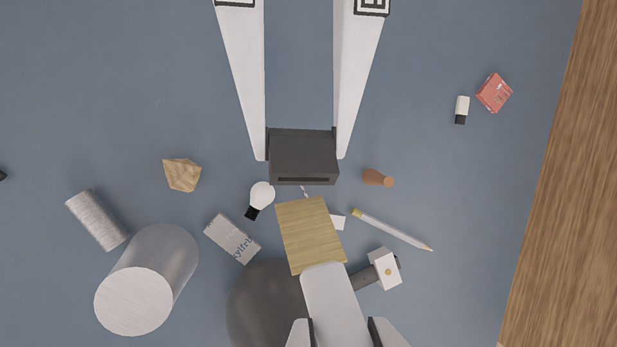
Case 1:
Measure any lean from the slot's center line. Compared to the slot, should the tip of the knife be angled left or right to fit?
Right.
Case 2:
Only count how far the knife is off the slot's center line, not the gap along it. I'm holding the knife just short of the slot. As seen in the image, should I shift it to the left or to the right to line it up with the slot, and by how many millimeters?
To the right, 4.1 mm
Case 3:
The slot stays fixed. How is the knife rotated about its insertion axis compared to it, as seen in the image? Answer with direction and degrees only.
counterclockwise 7 degrees
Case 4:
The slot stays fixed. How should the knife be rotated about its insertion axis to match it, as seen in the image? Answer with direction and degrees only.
clockwise 7 degrees
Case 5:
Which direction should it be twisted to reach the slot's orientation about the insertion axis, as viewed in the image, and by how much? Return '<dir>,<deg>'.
clockwise,7
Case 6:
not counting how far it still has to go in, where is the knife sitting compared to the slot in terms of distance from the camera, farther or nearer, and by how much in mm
farther, 2.2 mm
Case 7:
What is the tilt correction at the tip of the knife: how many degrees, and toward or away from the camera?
8° toward the camera
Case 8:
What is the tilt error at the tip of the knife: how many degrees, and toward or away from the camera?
8° away from the camera
